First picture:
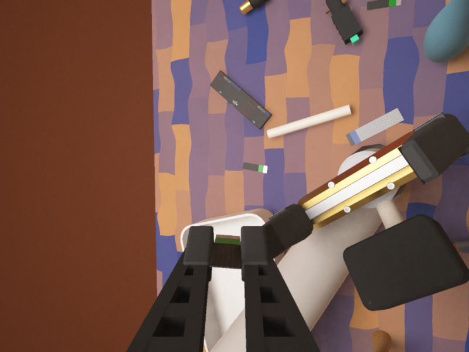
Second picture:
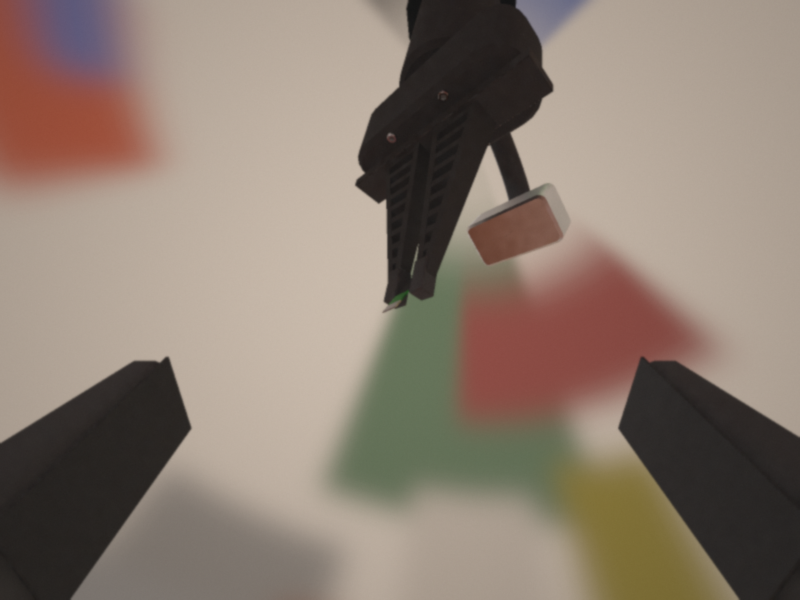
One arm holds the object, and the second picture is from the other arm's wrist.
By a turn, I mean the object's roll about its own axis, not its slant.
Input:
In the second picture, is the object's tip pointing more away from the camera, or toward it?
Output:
Toward
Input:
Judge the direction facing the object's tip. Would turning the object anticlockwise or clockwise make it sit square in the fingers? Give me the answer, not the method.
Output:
Clockwise
